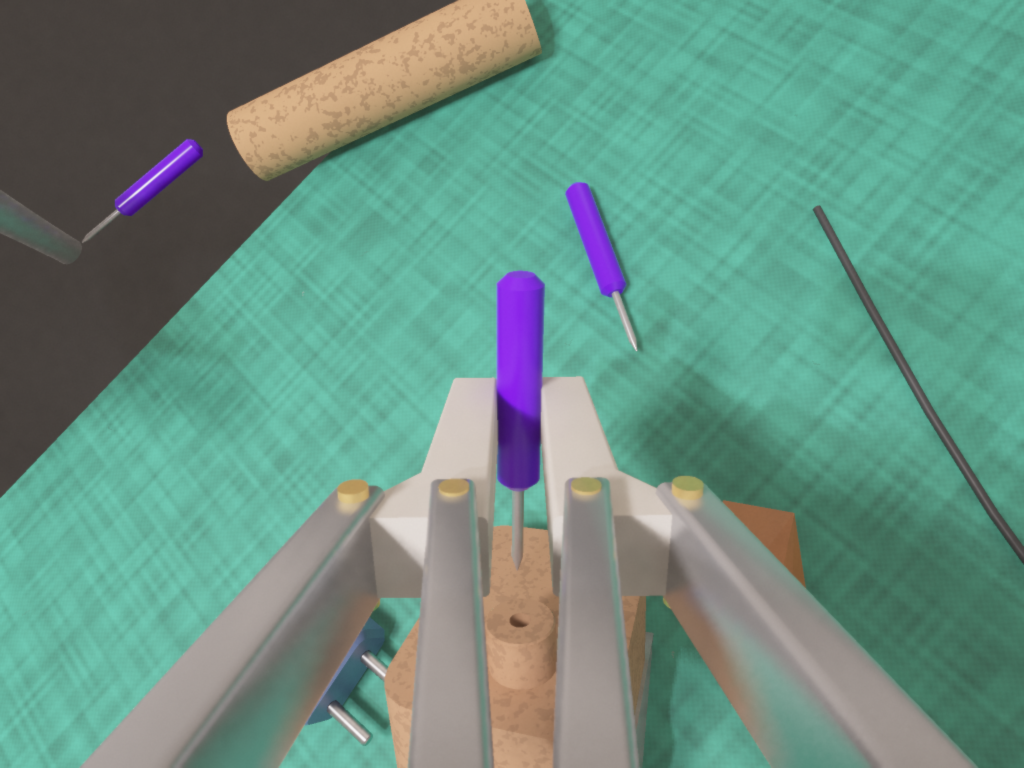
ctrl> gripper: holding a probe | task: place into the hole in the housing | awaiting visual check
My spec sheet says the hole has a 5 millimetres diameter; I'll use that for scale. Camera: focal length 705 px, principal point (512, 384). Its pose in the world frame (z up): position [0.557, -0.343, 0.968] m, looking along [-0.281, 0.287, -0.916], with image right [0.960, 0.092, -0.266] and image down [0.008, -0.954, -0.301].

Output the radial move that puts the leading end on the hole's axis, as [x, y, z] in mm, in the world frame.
[3.0, -6.4, 7.8]
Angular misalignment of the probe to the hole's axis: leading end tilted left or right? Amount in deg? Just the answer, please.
4 deg left
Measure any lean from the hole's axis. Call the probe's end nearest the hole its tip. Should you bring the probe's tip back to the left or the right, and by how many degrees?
The right, 4°
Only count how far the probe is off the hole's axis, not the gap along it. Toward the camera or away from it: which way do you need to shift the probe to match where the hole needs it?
Toward
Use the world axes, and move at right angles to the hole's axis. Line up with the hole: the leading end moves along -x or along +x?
+x
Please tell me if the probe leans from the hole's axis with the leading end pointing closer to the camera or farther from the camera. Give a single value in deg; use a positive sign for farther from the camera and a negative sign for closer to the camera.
2
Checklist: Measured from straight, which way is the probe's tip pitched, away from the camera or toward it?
The tip is pitched 2° away from the camera.
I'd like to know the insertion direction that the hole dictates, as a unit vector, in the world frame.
[-0.04, -0.78, -0.63]
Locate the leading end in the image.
(517, 569)
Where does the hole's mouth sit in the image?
(520, 620)
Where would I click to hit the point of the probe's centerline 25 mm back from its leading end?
(518, 481)
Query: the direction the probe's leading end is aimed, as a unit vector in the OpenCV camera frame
[-0.01, 0.91, 0.40]
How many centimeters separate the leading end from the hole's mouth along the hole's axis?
0.63 cm
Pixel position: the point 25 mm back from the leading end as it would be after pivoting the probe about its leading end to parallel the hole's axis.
(511, 478)
